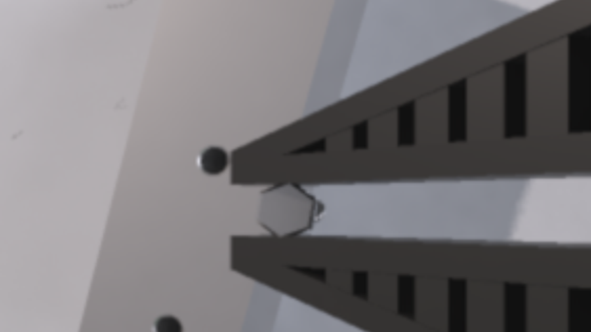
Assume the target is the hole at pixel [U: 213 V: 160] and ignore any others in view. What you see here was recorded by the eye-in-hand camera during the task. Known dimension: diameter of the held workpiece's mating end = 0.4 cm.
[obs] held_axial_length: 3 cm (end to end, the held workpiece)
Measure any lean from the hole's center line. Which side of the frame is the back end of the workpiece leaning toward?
Right
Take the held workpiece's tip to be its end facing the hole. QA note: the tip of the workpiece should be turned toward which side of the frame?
Right
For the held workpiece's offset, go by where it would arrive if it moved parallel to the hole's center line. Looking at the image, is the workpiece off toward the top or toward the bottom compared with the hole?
It's off toward the bottom of the image.
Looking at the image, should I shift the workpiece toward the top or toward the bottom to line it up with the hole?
Shift it toward the top of the image.
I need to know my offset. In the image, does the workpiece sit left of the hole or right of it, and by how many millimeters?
Right of it, 18.2 mm
